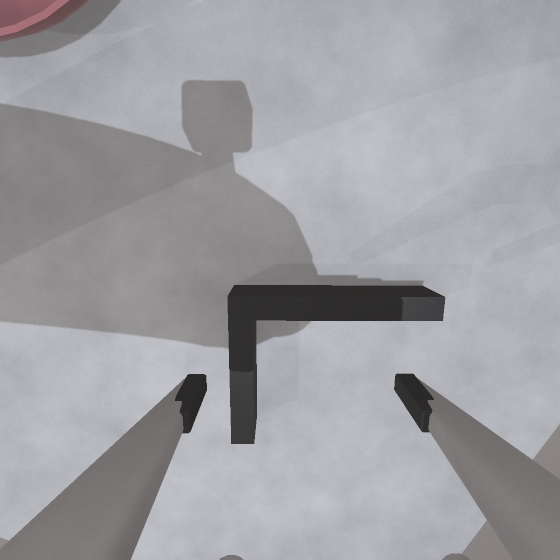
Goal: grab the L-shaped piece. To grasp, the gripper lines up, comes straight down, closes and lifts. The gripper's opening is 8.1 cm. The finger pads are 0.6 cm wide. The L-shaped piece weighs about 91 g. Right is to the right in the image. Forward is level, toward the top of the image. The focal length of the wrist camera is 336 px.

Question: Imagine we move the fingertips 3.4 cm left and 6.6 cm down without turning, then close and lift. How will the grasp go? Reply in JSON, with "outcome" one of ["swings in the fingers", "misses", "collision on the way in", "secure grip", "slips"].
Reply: {"outcome": "secure grip"}

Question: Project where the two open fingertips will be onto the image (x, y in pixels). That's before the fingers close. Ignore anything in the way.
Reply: (173, 330) and (303, 330)

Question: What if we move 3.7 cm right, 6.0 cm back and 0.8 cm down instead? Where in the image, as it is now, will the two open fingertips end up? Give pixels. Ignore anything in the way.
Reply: (291, 486) and (455, 485)

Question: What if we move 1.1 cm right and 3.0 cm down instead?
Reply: (240, 353) and (395, 353)

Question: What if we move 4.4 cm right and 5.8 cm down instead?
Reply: (299, 334) and (433, 333)

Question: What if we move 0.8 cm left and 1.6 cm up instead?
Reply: (176, 403) and (386, 402)

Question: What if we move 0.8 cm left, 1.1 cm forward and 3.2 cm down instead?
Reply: (204, 331) and (360, 331)

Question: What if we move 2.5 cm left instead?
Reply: (147, 382) and (335, 382)

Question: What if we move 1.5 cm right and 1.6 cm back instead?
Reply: (242, 415) and (425, 415)

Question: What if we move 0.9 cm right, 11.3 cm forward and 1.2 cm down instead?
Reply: (223, 108) and (425, 108)
